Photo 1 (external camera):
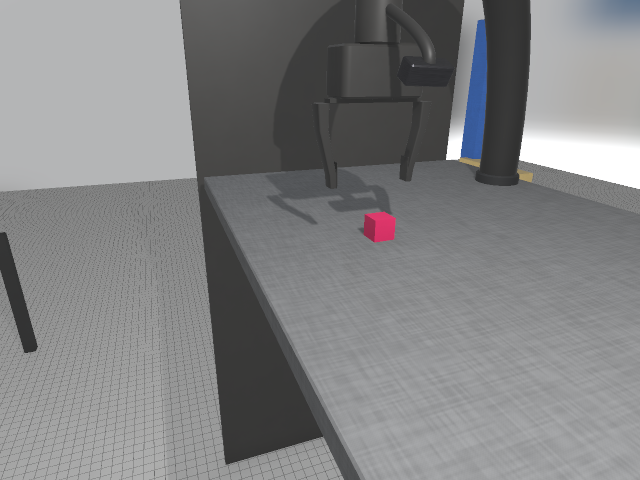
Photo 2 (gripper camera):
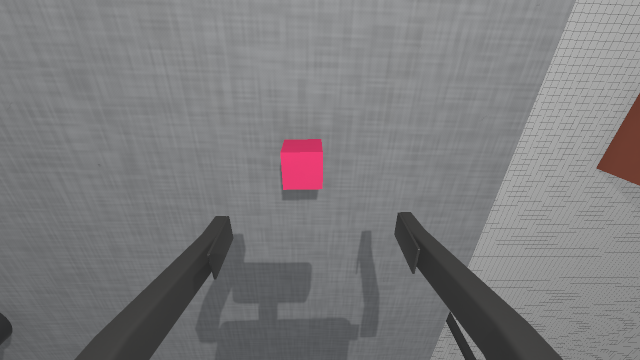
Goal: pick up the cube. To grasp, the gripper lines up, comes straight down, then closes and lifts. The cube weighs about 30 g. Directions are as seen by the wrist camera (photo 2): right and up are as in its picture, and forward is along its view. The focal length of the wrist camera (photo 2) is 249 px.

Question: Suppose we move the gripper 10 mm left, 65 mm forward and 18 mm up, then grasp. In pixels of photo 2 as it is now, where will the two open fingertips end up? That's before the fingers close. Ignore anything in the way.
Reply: (245, 194) and (363, 192)

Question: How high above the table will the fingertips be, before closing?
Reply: 9 mm

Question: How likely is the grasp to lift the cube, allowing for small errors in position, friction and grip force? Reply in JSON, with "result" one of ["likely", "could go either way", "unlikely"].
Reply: {"result": "unlikely"}

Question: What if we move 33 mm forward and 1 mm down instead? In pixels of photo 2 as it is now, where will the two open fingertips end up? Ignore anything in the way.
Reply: (246, 220) and (383, 217)

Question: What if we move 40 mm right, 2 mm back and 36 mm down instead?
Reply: (291, 282) and (455, 277)

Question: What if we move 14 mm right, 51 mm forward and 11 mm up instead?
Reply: (268, 202) and (393, 200)

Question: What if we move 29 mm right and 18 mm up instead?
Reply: (275, 199) and (439, 196)
